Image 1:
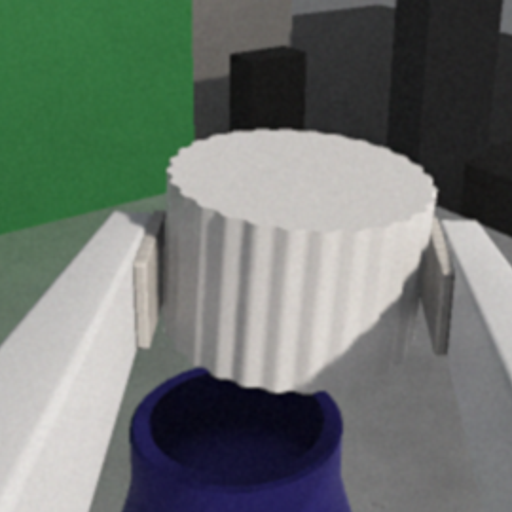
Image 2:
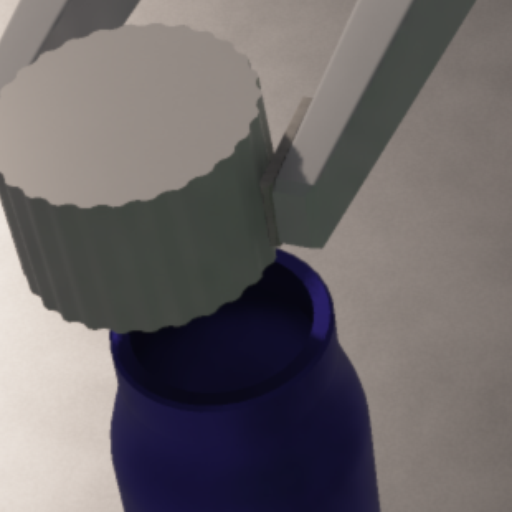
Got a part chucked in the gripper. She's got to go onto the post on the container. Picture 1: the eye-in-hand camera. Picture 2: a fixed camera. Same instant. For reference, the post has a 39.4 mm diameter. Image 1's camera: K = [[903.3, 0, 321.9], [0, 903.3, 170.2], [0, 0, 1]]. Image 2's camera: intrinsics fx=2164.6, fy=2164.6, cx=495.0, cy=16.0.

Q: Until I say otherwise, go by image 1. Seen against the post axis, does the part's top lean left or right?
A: right

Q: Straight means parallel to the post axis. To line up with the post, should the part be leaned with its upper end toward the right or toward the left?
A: Its upper end should be leaned toward the left.

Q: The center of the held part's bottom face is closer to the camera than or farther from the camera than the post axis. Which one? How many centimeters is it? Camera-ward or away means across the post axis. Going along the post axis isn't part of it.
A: 0.08 cm farther

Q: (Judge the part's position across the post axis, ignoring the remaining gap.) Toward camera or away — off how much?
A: 0.8 mm away from the camera.
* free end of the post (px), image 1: (237, 417)
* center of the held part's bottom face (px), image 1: (289, 318)
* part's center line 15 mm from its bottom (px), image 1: (296, 243)
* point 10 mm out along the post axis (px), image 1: (237, 371)
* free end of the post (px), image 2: (221, 320)
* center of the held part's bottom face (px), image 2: (154, 234)
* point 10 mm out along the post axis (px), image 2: (214, 281)
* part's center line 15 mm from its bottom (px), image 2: (137, 169)
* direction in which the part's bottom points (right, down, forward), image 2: [0.09, 0.78, 0.62]
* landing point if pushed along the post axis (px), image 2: (170, 316)
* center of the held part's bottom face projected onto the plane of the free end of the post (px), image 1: (286, 414)

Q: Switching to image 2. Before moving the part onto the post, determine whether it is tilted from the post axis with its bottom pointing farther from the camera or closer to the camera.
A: closer

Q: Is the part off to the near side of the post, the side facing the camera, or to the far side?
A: far

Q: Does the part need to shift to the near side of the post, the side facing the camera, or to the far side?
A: near
